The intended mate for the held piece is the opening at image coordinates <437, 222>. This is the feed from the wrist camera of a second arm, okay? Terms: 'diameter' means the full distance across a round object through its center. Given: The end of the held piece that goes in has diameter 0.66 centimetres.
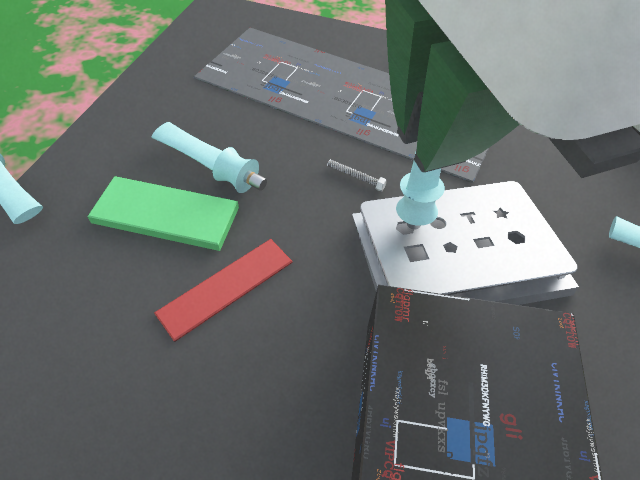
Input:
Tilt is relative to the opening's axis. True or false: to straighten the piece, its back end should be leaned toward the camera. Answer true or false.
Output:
false
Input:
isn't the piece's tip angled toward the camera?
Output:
no
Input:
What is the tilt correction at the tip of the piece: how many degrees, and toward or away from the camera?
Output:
3° toward the camera
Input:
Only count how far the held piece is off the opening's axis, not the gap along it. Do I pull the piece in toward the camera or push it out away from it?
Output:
Push it out away from the camera, 5.3 mm.
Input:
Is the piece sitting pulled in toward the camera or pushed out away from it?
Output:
Pulled in toward the camera, 5.3 mm.
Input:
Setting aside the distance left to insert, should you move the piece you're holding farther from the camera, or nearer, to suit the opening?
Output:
Farther
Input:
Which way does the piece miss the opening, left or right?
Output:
left
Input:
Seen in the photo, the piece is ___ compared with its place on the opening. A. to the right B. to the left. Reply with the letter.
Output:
B
